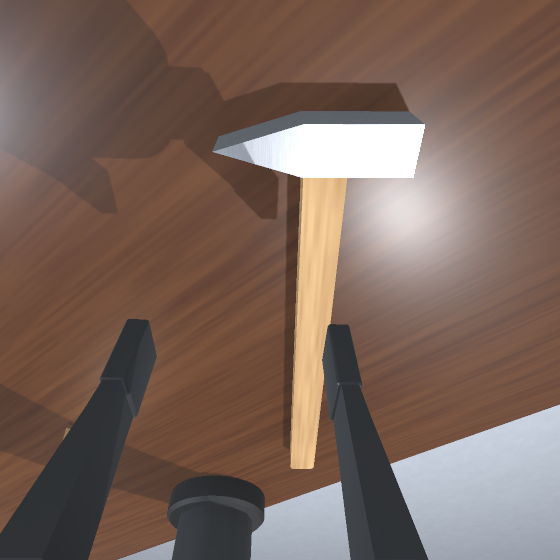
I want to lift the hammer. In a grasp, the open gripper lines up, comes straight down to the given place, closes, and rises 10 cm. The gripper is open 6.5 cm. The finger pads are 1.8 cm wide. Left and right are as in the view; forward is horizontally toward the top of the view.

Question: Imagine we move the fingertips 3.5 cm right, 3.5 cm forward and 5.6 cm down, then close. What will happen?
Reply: It's held firmly, and lifts cleanly.

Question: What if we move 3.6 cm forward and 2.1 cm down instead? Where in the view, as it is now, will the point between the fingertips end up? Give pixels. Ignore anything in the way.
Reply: [237, 231]

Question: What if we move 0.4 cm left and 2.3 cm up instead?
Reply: [223, 391]

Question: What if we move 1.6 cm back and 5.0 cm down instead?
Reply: [249, 291]

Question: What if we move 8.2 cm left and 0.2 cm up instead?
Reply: [20, 347]

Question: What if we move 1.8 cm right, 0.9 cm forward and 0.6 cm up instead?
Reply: [288, 335]

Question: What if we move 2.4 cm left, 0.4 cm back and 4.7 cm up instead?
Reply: [145, 470]

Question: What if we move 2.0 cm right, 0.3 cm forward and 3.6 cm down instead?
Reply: [288, 278]
